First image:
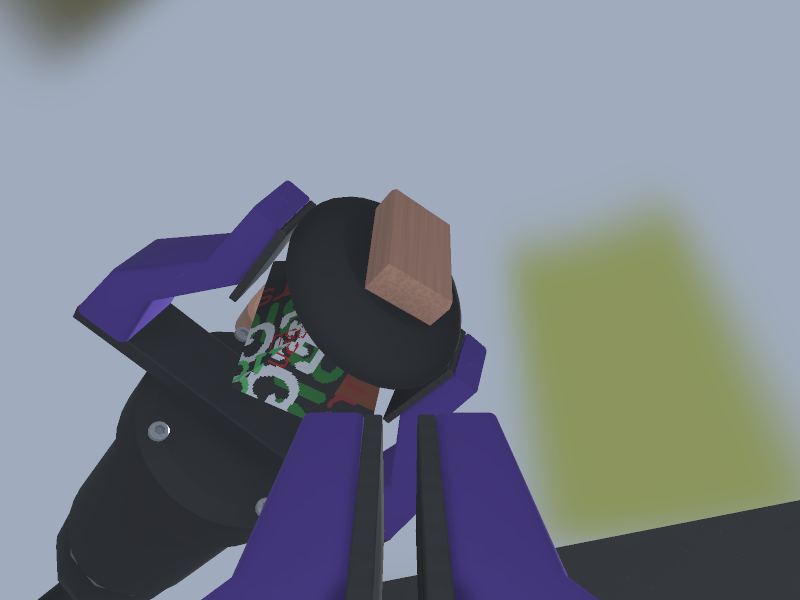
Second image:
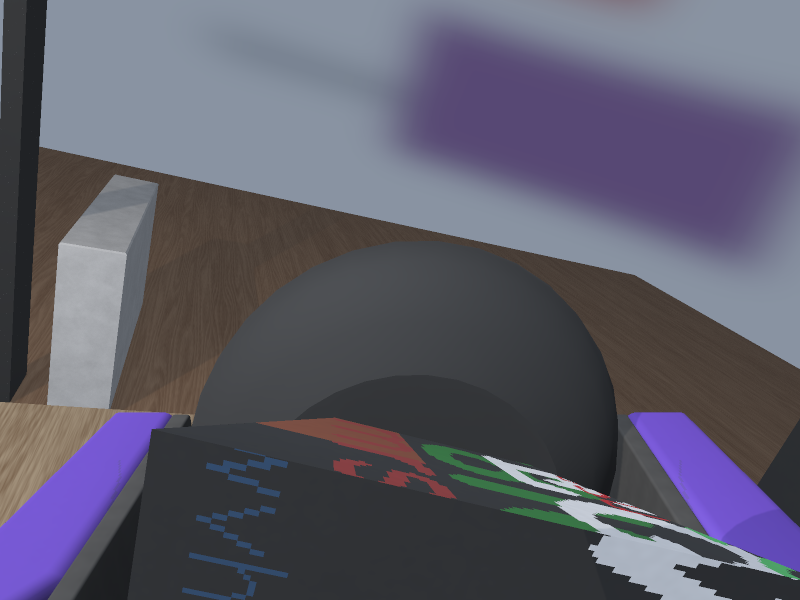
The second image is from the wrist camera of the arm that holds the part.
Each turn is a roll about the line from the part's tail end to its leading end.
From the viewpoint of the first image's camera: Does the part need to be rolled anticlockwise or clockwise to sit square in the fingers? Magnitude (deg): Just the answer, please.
16.2° clockwise
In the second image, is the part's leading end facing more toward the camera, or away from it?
away
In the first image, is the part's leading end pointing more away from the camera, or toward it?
toward
